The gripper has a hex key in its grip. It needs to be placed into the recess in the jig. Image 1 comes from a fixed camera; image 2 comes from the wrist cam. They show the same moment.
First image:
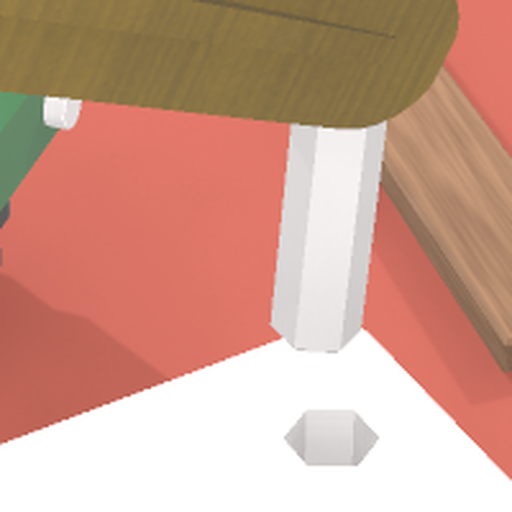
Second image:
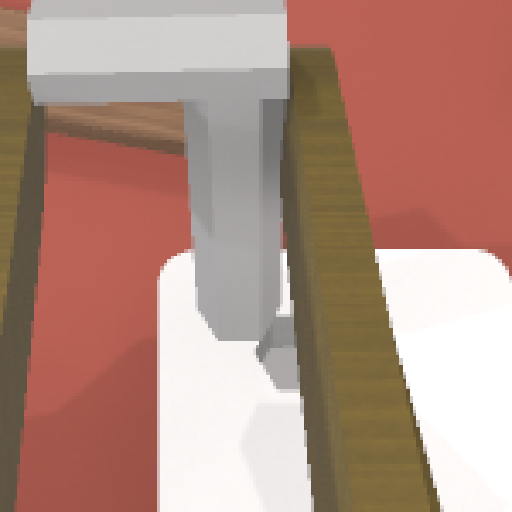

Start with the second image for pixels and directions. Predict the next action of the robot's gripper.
Tilt the hex key's upper end 3° right and 6° towards the camera, pivoting on its tip. Move the hex key 7.6 mm right and 1.0 mm towards the camera. Then slide it straight in.
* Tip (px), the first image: [315, 332]
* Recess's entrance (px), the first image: [331, 438]
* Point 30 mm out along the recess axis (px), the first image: [338, 217]
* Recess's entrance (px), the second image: [297, 351]
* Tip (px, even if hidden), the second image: [238, 309]
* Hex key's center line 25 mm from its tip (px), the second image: [236, 202]
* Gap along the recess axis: 8.7 mm
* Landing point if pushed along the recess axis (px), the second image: [237, 334]
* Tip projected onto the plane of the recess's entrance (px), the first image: [313, 392]
